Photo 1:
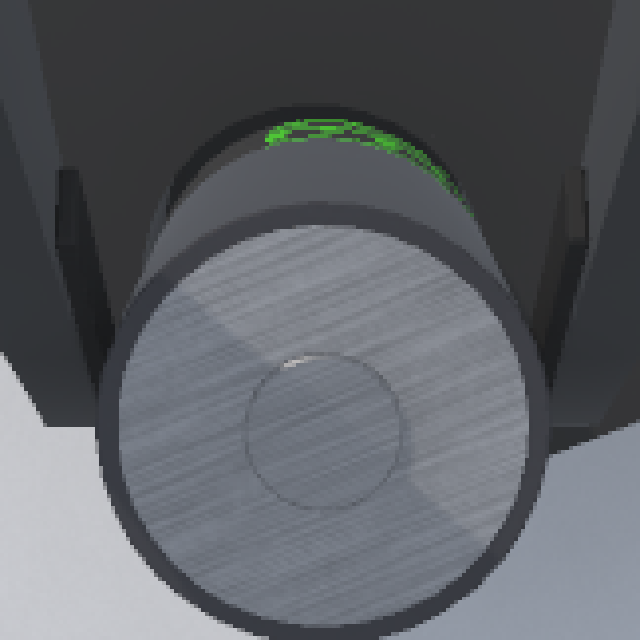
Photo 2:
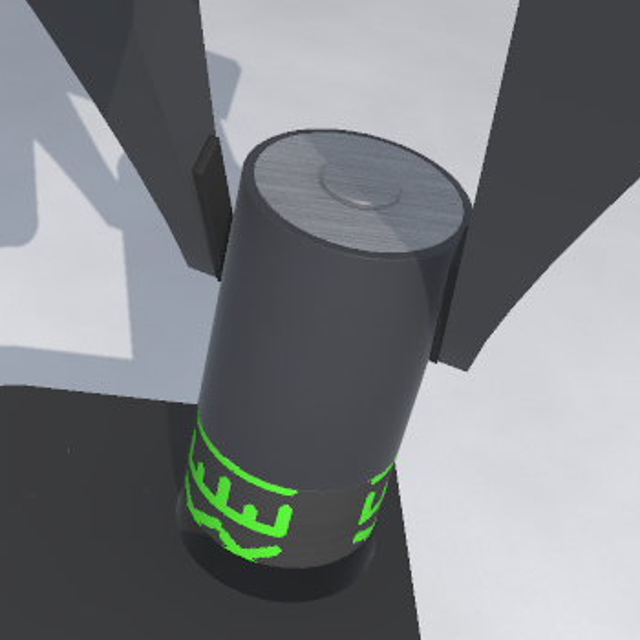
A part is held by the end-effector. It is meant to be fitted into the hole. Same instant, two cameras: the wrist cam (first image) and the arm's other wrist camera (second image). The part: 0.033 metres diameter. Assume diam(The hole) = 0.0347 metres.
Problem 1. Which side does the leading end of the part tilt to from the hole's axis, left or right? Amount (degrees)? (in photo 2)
0°

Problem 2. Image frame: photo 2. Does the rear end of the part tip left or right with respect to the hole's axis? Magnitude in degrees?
0°

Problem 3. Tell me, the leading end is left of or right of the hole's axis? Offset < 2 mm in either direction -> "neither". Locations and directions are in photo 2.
neither

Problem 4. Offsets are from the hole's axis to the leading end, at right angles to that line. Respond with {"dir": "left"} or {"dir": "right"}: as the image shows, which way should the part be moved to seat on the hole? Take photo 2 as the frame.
{"dir": "right"}
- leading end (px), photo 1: (320, 286)
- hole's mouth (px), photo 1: (314, 275)
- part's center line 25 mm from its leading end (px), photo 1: (321, 334)
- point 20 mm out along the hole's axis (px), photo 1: (314, 310)
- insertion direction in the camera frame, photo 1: [0.00, -0.21, 0.98]
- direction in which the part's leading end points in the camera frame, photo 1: [0.00, -0.21, 0.98]
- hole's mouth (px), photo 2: (277, 520)
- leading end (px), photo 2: (280, 492)
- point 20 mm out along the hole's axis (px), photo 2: (299, 436)
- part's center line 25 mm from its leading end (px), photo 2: (309, 381)
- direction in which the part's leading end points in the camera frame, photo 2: [-0.20, 0.79, 0.58]
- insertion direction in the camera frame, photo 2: [-0.21, 0.79, 0.58]
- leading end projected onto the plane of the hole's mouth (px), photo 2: (274, 518)
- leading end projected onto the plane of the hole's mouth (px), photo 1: (320, 275)

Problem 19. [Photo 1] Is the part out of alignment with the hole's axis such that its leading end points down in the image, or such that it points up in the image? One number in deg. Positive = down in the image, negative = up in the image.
0
